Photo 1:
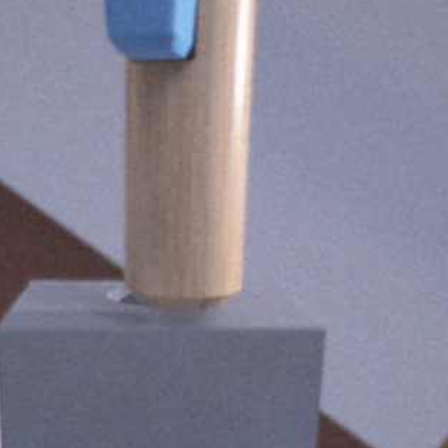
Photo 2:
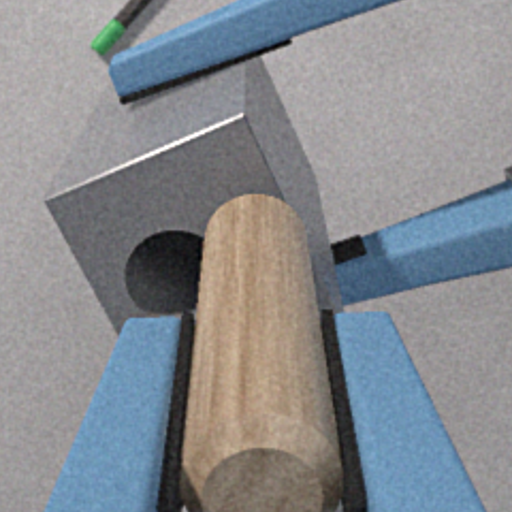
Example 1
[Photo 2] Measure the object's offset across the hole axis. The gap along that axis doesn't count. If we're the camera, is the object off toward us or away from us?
toward us
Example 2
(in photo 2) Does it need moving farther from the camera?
Yes.
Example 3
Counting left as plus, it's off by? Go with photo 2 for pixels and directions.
-11.1 mm
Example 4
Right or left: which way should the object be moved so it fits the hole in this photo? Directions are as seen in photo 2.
left
